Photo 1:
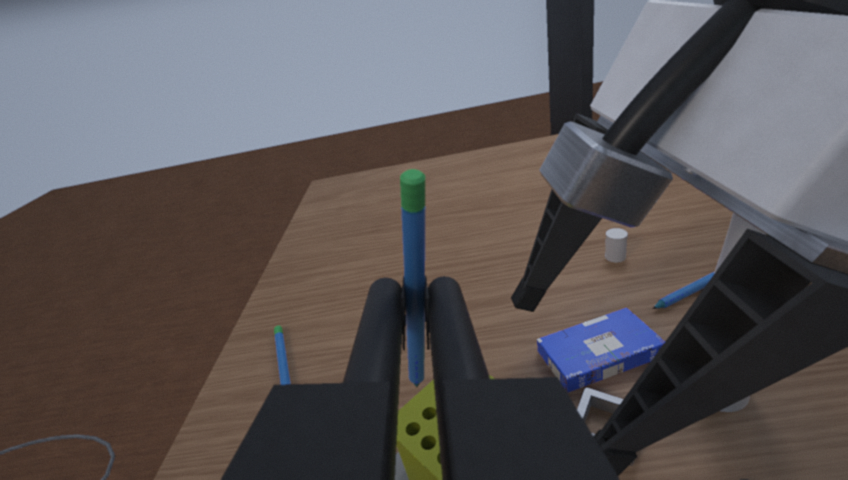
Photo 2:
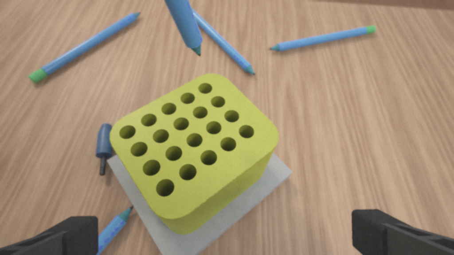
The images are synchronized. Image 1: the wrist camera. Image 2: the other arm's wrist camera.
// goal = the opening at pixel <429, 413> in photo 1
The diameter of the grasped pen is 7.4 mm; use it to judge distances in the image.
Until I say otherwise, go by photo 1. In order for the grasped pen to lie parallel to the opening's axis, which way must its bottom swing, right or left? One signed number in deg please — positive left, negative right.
-8
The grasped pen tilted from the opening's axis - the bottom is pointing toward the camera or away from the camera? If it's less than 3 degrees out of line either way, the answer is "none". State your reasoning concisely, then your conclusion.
Bottom at [416, 386]
50 mm back along its center line: [415, 322]
If it were straight, that would be at [393, 306]
The difference has a component of 18.1 px toward the camera
At about 1.58 px/mm, that's 18.1 / 1.58 = 11.5 mm
Its top leans asin(11.5 / 50) = 13° that way, so its bottom points away from the camera
Final answer: away
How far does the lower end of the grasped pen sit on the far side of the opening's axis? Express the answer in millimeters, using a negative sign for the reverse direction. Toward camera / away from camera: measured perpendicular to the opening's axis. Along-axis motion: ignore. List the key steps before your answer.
Photo 1: bottom at [416, 386], opening at [429, 413]
Photo 2: bottom at [199, 55], opening at [218, 101]
Let g be the gap along the axis, d the offset away from photo 1's camera, and s the offset to the right in photo 1
s ≈ -2.4 mm
In photo 1 it looks 12.8 mm out along the axis: 0.62 g + 0.79 d + 0.01 s = 12.8
In photo 2 it looks -8.3 mm across the axis (right is positive): 0.99 d + 0.15 s = -8.3
Solving: g = 30.9 mm, d = -8.0 mm
Final answer: -8.0
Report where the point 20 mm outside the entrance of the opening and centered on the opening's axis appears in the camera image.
[422, 388]
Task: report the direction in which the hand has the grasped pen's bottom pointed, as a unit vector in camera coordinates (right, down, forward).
[0.00, 0.75, 0.67]
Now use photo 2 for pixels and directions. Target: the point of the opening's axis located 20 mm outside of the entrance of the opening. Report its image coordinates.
[218, 75]
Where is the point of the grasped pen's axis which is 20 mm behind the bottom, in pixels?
[185, 20]
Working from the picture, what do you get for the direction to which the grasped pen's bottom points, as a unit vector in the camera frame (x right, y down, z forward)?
[0.16, 0.36, 0.92]
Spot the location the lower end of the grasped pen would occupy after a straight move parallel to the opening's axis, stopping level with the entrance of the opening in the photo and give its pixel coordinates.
[202, 99]
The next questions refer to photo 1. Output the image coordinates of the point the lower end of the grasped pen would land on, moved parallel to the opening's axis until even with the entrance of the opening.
[428, 427]
